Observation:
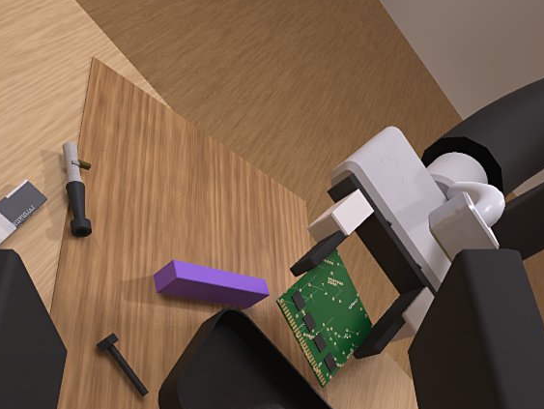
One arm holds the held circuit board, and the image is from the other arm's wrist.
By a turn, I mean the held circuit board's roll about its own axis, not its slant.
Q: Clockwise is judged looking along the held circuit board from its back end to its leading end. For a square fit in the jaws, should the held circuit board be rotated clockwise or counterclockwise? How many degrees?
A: 12 degrees clockwise
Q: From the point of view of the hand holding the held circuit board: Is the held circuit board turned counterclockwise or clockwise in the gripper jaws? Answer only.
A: counterclockwise
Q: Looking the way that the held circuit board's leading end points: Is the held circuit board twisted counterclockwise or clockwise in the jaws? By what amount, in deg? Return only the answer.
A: 12 degrees counterclockwise
